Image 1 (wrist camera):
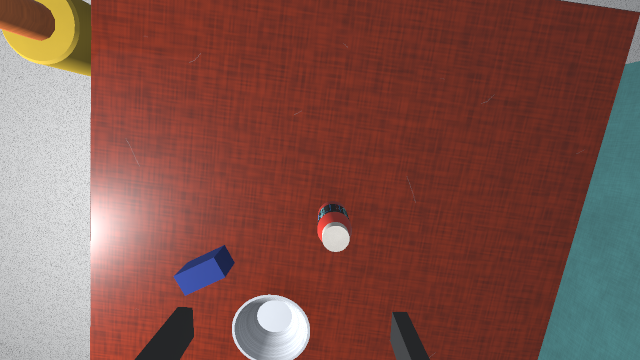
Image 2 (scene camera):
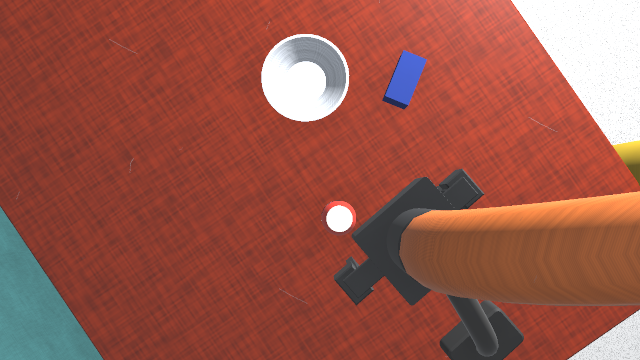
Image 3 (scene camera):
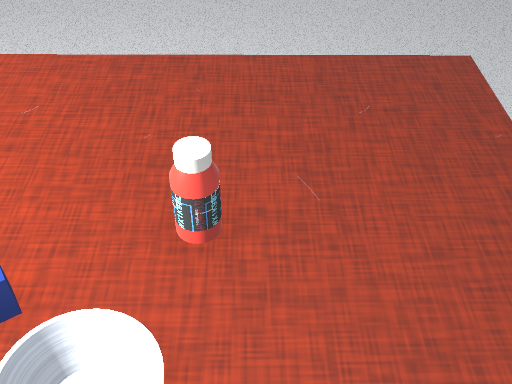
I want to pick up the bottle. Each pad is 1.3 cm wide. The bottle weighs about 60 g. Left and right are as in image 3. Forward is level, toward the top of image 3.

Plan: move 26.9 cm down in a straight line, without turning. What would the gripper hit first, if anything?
The table
